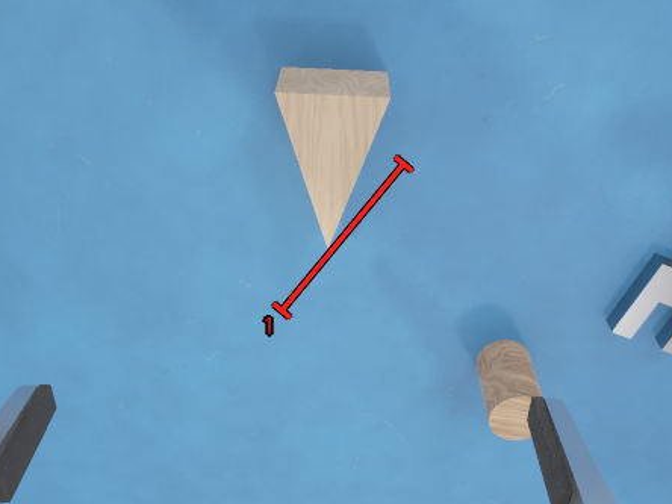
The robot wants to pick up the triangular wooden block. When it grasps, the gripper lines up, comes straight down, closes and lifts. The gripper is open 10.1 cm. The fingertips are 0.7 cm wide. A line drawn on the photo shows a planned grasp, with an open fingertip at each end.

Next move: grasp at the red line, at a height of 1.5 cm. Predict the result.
The fingers miss it, and close on air.
